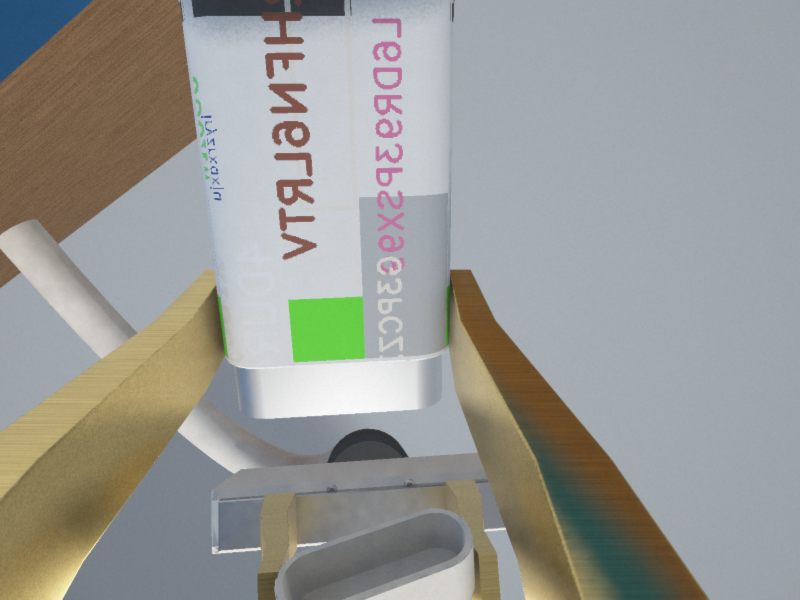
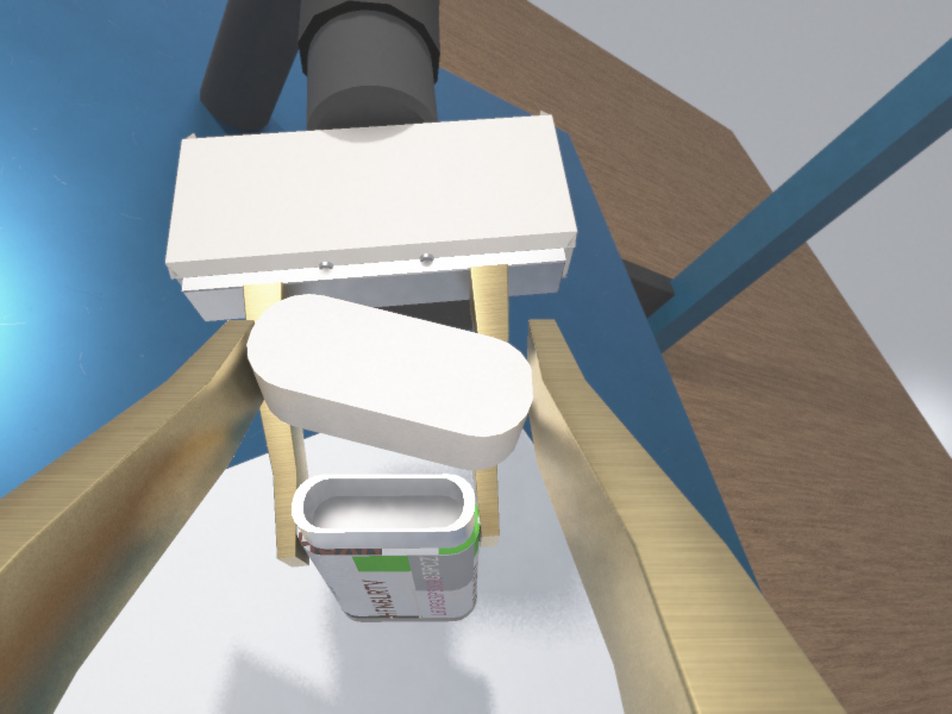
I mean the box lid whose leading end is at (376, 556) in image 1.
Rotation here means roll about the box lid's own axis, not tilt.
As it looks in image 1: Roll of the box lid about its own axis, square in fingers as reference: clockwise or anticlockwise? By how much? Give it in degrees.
anticlockwise, 14°
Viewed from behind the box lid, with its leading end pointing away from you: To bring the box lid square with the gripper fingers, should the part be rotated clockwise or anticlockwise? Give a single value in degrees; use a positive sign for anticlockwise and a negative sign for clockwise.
14
